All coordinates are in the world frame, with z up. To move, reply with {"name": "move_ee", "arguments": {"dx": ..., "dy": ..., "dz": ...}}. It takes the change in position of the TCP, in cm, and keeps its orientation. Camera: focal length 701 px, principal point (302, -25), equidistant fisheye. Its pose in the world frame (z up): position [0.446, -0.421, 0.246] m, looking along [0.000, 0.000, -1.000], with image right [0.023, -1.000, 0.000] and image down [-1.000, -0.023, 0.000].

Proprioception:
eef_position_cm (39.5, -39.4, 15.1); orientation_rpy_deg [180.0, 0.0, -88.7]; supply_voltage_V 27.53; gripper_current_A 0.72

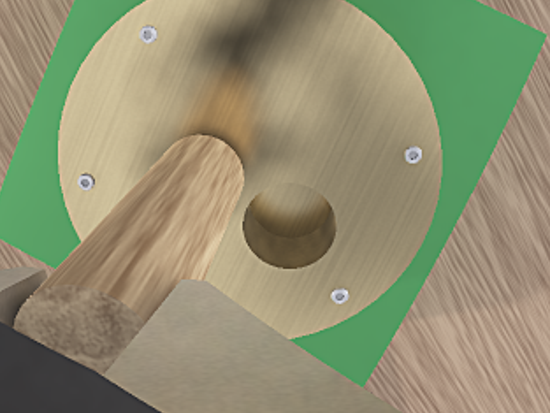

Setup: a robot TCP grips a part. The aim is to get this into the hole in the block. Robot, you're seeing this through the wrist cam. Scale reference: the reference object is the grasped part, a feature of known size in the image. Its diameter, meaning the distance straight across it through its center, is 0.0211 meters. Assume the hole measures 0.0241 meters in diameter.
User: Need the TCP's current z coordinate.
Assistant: 15.1 cm
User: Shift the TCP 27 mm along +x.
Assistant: {"name": "move_ee", "arguments": {"dx": 2.7, "dy": 0.0, "dz": 0.0}}
